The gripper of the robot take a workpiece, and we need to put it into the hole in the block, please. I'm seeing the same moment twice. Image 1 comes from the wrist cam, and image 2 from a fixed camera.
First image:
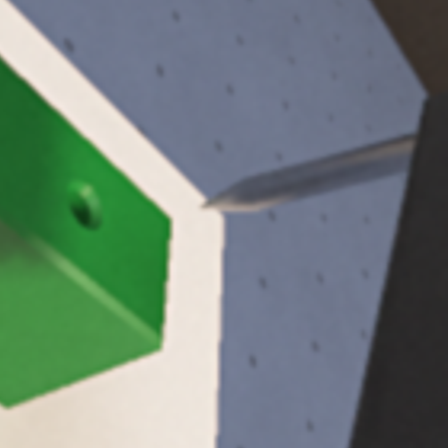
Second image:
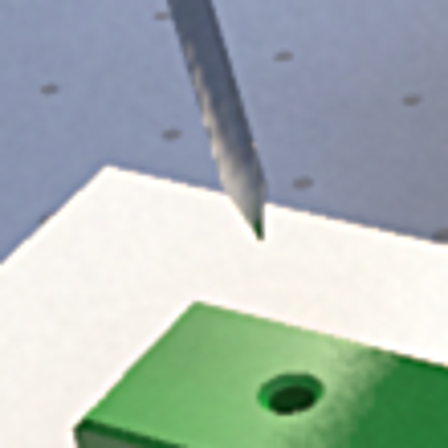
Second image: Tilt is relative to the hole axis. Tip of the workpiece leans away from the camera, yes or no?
No

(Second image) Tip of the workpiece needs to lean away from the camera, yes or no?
Yes

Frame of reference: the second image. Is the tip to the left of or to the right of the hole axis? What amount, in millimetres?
0.9 mm left

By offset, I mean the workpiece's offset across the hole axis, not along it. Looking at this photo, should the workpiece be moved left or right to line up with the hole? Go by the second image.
It should be moved right.

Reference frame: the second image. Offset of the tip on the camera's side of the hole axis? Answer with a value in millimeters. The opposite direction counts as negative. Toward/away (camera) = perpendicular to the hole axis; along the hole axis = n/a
-7.0

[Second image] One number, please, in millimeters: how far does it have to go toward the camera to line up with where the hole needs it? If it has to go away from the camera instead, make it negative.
+7.0 mm

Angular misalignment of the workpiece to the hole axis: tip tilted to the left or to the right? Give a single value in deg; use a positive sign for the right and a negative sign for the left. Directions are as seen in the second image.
+8

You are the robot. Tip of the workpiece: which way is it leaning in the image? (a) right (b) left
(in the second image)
a
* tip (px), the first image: (201, 207)
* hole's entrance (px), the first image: (85, 205)
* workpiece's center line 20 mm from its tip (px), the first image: (333, 172)
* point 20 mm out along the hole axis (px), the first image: (196, 155)
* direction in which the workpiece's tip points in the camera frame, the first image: [-0.94, 0.24, 0.24]
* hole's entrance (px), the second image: (290, 393)
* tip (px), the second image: (261, 240)
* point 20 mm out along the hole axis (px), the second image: (271, 256)
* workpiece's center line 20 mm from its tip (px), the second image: (217, 93)
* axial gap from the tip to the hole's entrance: 17.7 mm
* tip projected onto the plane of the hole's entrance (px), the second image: (278, 359)
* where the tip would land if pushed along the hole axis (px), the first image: (102, 249)

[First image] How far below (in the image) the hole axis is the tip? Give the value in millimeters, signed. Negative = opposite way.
+7.0

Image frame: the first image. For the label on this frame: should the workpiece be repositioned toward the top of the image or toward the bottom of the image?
Top
